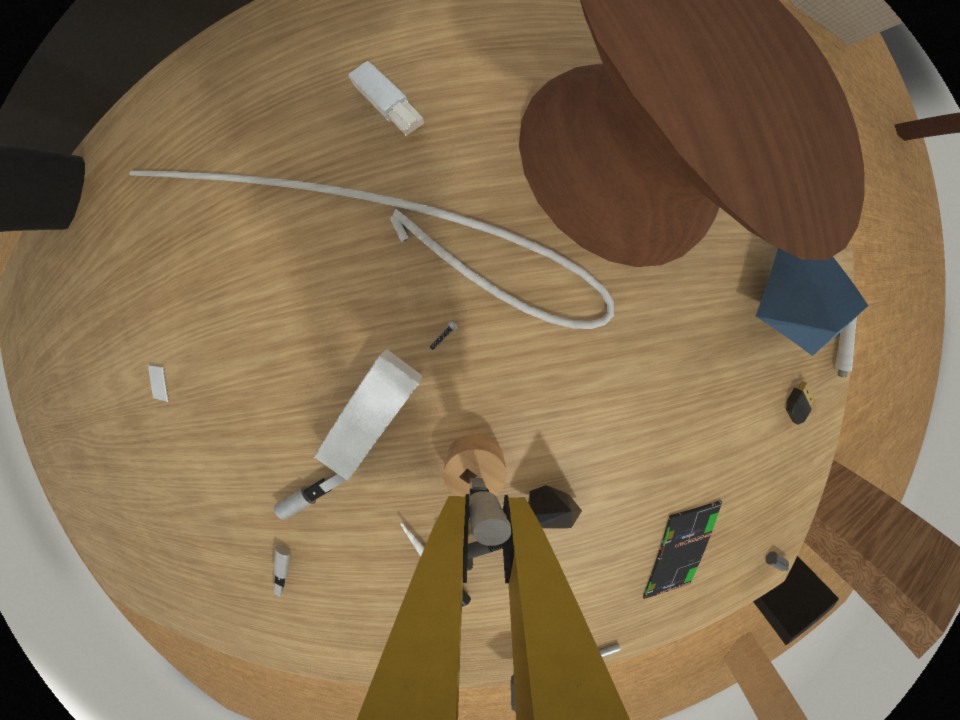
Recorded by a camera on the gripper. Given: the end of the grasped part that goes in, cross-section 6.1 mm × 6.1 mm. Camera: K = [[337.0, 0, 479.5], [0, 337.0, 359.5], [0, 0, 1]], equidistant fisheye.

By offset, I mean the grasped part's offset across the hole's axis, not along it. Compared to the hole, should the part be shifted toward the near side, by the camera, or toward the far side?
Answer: Toward the near side, 3.2 mm.

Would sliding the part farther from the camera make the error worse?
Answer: Yes

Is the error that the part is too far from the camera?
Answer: Yes

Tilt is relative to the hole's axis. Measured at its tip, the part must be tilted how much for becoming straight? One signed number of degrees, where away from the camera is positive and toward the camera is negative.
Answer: -20°

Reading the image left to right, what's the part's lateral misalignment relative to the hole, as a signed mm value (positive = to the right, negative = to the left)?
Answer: +4.3 mm

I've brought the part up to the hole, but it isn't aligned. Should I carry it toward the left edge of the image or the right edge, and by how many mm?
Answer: The left edge, 4.3 mm

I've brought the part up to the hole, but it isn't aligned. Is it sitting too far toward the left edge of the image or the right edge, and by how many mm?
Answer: The right edge, 4.3 mm

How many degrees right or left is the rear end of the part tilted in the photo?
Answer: 3° right.

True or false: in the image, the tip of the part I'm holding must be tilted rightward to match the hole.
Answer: True
